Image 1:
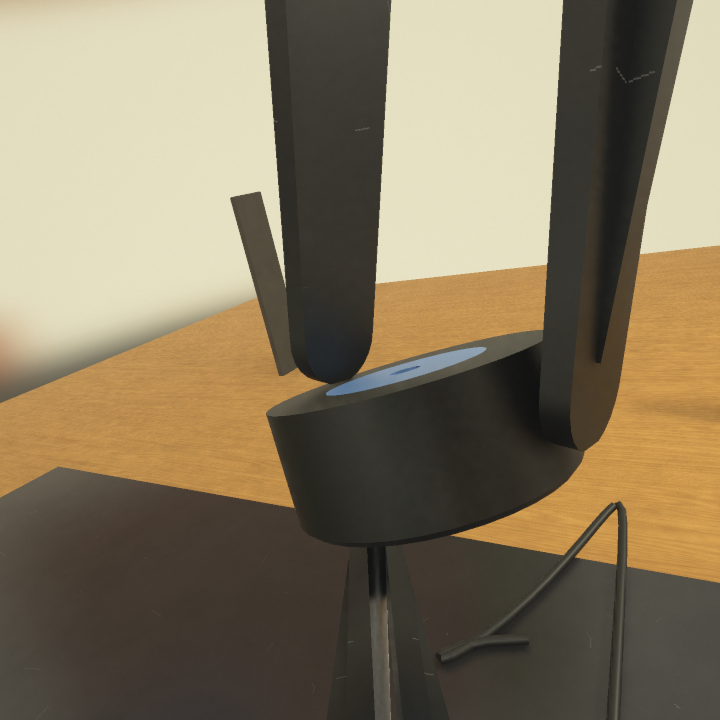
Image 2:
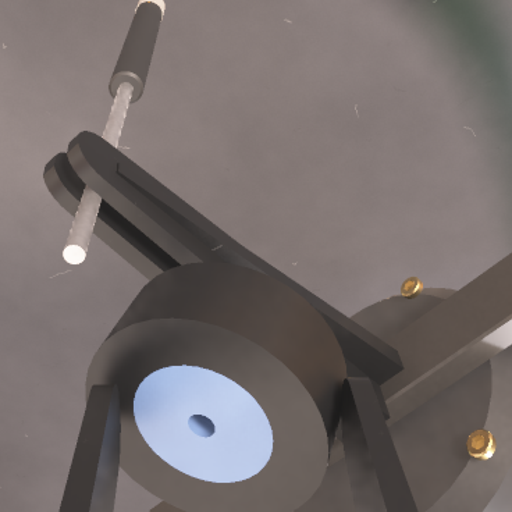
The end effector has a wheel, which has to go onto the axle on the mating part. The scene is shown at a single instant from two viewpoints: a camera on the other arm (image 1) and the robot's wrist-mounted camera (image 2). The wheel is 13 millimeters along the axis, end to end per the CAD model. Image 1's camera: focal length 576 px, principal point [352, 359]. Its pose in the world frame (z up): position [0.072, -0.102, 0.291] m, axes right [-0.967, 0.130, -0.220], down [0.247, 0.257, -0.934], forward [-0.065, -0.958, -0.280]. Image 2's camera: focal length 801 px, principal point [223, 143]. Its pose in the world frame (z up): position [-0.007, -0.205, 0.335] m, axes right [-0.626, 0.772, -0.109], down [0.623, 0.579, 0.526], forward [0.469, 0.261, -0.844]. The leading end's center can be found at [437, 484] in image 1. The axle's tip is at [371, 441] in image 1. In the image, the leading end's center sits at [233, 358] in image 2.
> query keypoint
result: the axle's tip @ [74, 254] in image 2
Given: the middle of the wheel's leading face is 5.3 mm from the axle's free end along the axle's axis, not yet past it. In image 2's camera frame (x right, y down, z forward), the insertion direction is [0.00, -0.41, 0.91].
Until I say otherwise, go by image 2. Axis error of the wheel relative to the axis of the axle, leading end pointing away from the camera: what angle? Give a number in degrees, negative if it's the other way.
-3.6
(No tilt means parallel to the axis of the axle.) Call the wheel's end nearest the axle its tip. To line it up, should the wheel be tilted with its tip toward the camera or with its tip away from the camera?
Tilt it 3.6° with its tip away from the camera.
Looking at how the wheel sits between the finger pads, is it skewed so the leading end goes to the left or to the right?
Right
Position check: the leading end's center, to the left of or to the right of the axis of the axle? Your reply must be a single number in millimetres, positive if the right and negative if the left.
+23.4
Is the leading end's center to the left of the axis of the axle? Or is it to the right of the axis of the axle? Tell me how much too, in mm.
23.4 mm right
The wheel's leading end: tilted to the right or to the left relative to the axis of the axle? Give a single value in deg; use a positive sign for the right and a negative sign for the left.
+18.0
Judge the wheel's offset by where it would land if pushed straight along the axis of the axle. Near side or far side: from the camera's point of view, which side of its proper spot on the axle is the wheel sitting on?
Far side
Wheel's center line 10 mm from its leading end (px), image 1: [413, 398]
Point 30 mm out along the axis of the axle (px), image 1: [364, 245]
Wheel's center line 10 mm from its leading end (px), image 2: [210, 407]
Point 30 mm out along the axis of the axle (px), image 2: [25, 410]
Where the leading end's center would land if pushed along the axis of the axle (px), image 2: [233, 334]
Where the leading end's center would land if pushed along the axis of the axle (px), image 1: [438, 526]
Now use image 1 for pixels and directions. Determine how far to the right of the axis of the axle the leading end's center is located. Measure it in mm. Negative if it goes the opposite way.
+8.4
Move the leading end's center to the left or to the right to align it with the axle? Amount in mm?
8.4 mm left
